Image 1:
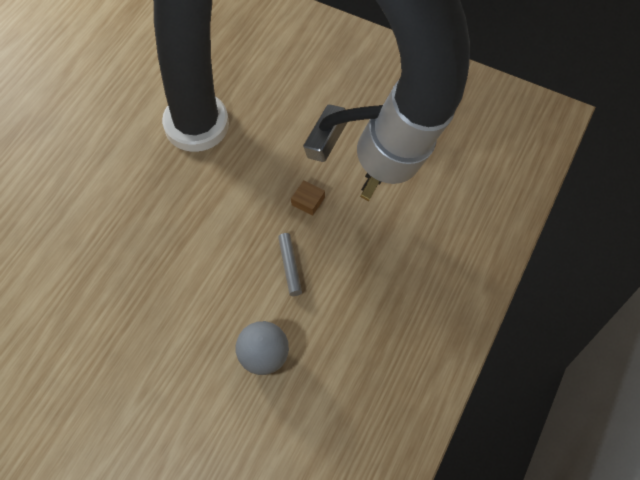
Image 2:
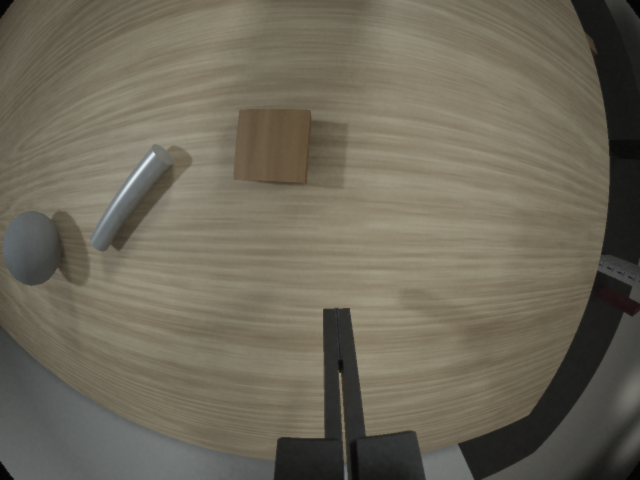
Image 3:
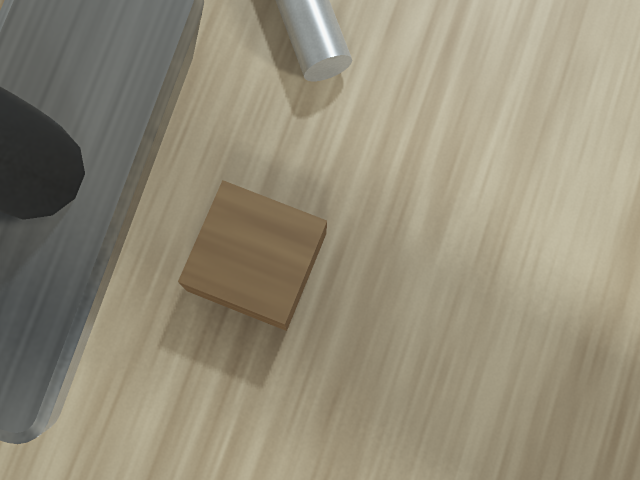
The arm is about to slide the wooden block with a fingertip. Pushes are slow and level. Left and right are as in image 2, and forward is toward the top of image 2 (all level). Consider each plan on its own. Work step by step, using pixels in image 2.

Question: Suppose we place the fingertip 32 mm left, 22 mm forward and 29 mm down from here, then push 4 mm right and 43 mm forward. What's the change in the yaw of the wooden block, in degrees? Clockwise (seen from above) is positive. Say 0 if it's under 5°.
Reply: Center of mass: [274, 147]
Path: [266, 244] to [272, 155]
The line of the push goes through the center of mass.
That leaves almost no lever to turn it.
Answer: 0

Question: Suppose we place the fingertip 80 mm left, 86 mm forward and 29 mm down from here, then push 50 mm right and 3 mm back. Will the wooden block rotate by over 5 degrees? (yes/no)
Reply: Center of mass: [274, 147]
Path: [178, 124] to [268, 117]
Looking along the push, its line passes 14 mm left of the center of mass.
Pushing on the left turns it clockwise.
Answer: yes
